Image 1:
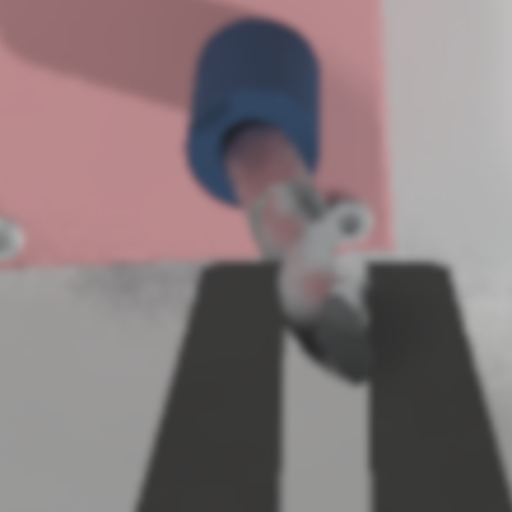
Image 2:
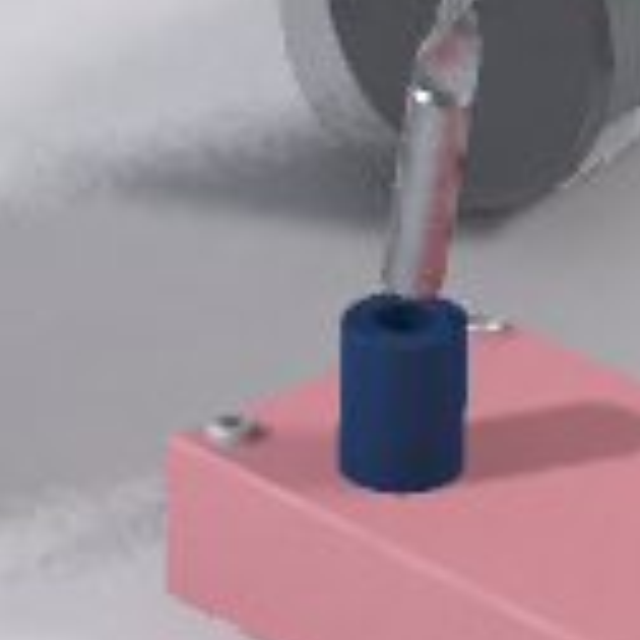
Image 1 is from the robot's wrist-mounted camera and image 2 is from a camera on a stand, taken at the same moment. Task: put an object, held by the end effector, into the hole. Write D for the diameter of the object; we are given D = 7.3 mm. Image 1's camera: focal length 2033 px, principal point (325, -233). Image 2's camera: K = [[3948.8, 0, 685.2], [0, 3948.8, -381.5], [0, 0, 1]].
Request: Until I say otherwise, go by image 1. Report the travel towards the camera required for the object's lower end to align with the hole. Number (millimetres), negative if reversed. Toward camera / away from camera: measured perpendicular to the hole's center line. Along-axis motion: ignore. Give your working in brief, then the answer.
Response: Image 1: leading end at (260, 158), hole at (252, 152)
Image 2: leading end at (412, 281), hole at (405, 316)
Let g be the gap along the axis, d the offset away from image 1's camera, and s the offset to the right in image 1
s ≈ 0.9 mm
In image 1 it looks 0.6 mm out along the axis: 0.47 g + 0.88 d = 0.6
In image 2 it looks 4.0 mm out along the axis: 0.91 g + 0.33 d - 0.26 s = 4.0
Solving: g = 5.5 mm, d = -2.2 mm
Answer: -2.2
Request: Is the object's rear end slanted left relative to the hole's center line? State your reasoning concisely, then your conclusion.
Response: Leading end at (260, 158)
50 mm back along its center line: (318, 282)
If it were straight, that would be at (241, 454)
The difference has a component of 65.2 px right
At about 12.3 px/mm, that's 65.2 / 12.3 = 5.3 mm
Its rear end leans asin(5.3 / 50) = 6° that way, so its leading end points left
Answer: No
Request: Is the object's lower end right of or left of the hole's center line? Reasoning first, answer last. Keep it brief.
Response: Leading end at (260, 158), hole at (252, 152)
Gap along the axis ≈ 5.5 mm
Pushed straight in, it lands at (261, 133)
Its miss has a component of 8.0 px right
Scale that way ≈ 9.26 px/mm
Offset = 8.0 / 9.26 = 0.9 mm
Answer: Right
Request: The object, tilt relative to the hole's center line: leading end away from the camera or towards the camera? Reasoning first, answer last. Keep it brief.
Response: Leading end at (260, 158)
50 mm back along its center line: (318, 282)
If it were straight, that would be at (241, 454)
The difference has a component of 158.3 px towards the camera
At about 10.63 px/mm, that's 158.3 / 10.63 = 14.9 mm
Its rear end leans asin(14.9 / 50) = 17° that way, so its leading end points away from the camera
Answer: Away
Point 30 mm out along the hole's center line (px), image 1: (241, 305)
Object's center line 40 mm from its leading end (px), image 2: (454, 9)
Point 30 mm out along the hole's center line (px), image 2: (411, 75)
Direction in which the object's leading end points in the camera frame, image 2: [-0.15, 0.84, 0.53]
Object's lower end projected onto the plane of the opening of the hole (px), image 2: (411, 325)
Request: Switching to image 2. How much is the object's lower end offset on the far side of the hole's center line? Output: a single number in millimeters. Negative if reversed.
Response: -2.4
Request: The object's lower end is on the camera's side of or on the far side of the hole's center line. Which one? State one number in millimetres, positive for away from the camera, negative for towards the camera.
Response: -2.4
